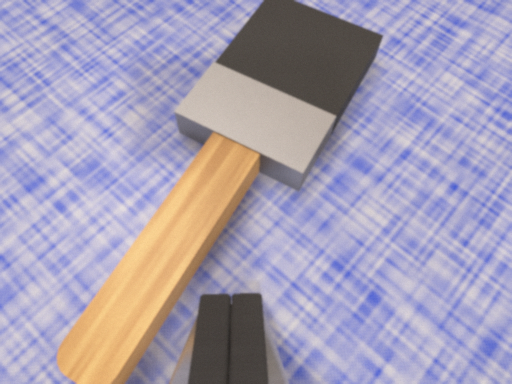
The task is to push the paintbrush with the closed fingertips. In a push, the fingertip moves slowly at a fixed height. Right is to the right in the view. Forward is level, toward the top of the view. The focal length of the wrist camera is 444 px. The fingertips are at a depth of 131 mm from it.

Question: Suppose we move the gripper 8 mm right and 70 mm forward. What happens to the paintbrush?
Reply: It slides along with almost no turn.
